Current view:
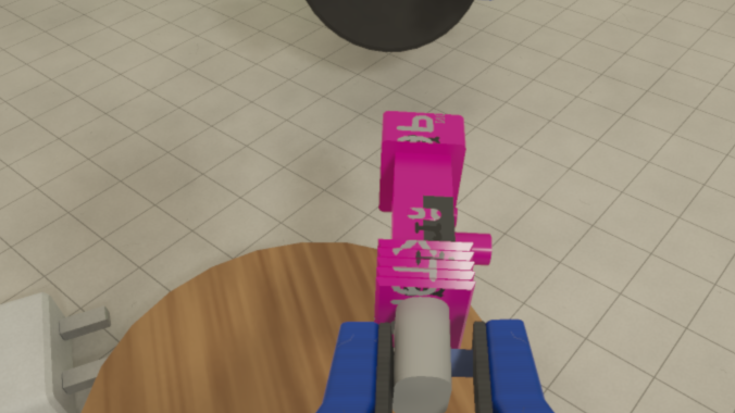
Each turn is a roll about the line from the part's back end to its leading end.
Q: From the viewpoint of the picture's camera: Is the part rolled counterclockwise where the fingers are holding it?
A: no

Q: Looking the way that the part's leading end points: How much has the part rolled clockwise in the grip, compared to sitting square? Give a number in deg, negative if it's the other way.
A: 6
